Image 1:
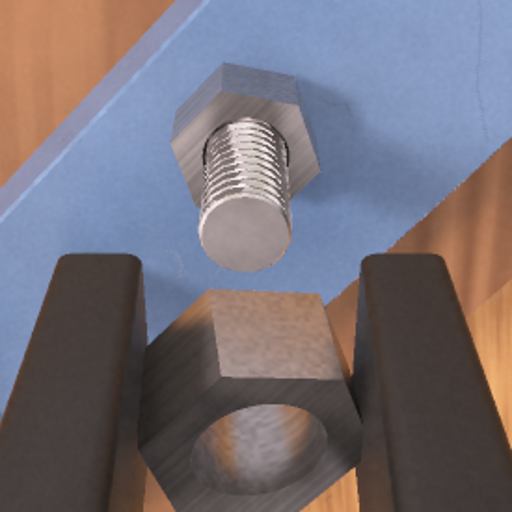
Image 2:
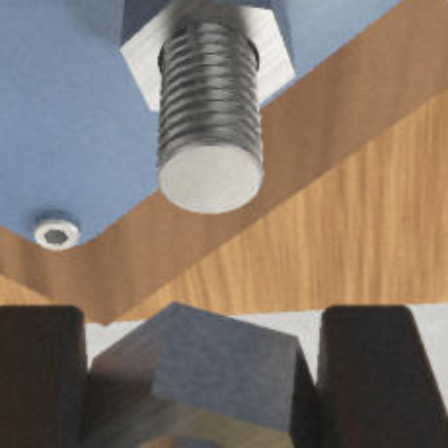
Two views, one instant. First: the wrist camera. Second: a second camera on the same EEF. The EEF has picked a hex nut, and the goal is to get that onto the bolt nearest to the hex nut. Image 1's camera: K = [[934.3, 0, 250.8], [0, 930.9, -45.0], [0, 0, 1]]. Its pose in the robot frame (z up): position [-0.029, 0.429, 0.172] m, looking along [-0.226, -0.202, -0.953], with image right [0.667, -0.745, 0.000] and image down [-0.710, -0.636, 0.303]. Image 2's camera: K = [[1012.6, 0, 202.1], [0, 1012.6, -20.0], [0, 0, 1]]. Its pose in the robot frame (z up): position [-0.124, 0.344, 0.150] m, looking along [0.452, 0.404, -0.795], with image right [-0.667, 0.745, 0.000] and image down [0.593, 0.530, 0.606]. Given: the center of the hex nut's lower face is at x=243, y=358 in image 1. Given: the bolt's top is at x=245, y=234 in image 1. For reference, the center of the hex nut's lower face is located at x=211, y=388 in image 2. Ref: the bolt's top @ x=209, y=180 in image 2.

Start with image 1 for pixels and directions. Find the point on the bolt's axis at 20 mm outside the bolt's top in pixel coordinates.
x=243, y=375
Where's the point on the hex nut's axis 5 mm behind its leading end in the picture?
x=252, y=410
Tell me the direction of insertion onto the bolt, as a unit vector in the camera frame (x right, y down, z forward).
[0.00, -0.30, 0.95]
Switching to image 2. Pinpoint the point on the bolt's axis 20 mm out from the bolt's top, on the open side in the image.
x=211, y=385
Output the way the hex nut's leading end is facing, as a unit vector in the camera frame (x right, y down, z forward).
[0.15, -0.46, 0.87]
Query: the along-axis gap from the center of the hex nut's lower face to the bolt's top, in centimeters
1.95 cm
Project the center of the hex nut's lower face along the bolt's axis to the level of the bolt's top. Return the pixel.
x=210, y=190
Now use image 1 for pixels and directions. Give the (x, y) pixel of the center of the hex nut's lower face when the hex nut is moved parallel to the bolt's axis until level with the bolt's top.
x=244, y=224
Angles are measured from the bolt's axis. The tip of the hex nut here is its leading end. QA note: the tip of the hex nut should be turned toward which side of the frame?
Right
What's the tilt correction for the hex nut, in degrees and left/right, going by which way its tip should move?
9° right
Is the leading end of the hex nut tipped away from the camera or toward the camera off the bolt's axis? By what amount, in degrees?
Toward, 9 degrees
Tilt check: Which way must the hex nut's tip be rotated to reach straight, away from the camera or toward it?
The tip must be rotated 9° away from the camera.
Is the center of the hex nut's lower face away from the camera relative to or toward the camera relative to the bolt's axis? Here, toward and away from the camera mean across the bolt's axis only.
Toward
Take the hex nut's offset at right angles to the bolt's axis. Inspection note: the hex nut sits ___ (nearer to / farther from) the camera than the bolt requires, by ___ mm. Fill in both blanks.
Nearer to, 1.2 mm
